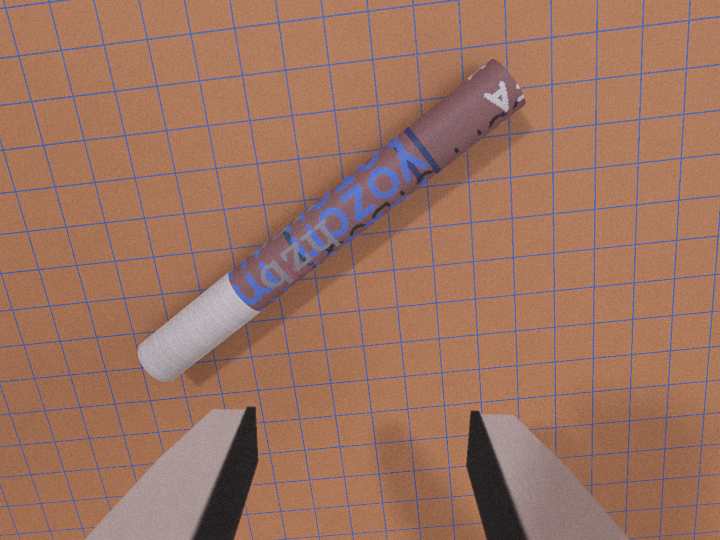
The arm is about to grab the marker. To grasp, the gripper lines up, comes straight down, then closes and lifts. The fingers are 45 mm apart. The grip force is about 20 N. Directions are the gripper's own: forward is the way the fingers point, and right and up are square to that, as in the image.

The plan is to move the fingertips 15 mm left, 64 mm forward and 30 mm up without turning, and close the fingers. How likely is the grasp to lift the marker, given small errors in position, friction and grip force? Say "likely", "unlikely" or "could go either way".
likely

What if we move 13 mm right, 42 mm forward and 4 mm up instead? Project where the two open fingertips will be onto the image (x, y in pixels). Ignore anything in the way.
(332, 336) and (489, 339)

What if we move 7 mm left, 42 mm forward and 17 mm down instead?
(265, 399) and (416, 402)
